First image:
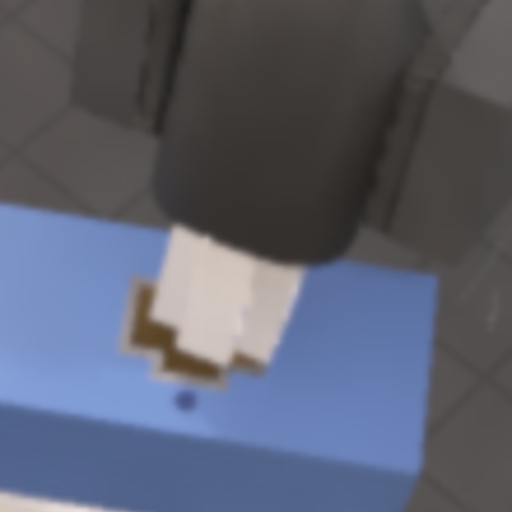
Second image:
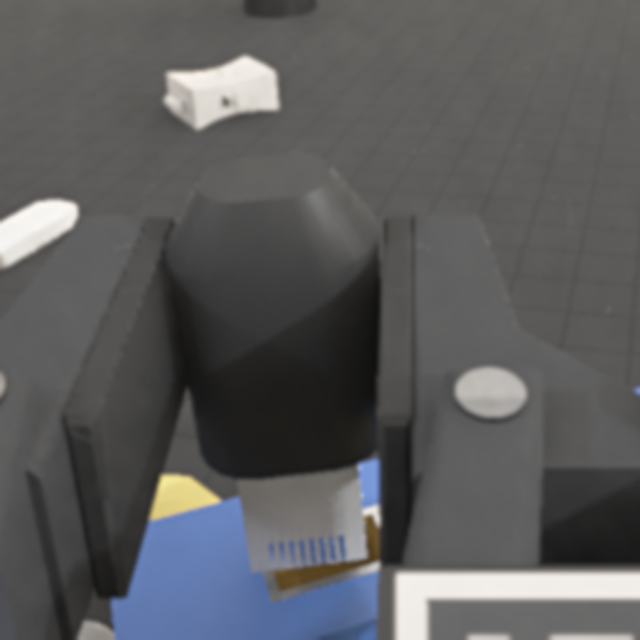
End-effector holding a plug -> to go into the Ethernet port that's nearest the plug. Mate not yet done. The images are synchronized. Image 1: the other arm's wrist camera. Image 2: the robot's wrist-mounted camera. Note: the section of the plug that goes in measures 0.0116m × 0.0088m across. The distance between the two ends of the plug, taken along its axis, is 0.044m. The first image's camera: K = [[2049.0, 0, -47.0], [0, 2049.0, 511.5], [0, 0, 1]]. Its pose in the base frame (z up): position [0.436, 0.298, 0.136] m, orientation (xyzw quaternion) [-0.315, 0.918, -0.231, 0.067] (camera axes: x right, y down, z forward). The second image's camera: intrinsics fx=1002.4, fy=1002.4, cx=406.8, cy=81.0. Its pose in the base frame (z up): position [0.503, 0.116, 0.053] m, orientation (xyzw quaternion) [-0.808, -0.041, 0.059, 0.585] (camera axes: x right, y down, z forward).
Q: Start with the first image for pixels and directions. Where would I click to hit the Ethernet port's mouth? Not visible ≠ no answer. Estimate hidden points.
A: (197, 325)
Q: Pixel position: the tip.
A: (220, 317)
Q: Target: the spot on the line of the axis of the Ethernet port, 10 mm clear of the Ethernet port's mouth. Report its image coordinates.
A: (211, 265)
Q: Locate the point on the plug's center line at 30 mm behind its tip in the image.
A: (291, 79)
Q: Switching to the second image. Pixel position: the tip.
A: (308, 539)
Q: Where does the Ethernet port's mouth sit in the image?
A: (328, 551)
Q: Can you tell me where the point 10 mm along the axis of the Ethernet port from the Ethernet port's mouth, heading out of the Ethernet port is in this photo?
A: (320, 472)
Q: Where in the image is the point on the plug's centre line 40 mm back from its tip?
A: (269, 215)
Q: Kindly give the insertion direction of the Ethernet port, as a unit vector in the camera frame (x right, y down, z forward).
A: [0.05, 0.95, 0.31]
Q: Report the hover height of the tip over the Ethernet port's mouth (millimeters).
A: 2.1 mm
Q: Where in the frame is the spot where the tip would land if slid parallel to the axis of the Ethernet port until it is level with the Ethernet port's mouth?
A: (310, 556)
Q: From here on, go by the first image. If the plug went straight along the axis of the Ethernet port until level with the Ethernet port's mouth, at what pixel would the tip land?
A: (216, 329)
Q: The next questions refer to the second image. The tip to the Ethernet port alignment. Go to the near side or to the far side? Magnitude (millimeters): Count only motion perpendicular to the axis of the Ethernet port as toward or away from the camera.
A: far side, 0.3 mm
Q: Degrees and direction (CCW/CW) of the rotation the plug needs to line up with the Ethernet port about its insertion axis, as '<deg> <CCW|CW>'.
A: 13 CCW
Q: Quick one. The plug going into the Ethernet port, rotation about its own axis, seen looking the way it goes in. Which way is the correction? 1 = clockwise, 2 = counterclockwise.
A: 2
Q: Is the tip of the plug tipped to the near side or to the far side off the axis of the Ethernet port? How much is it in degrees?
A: far side, 8°
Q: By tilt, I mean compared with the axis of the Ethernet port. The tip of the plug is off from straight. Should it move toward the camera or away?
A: toward
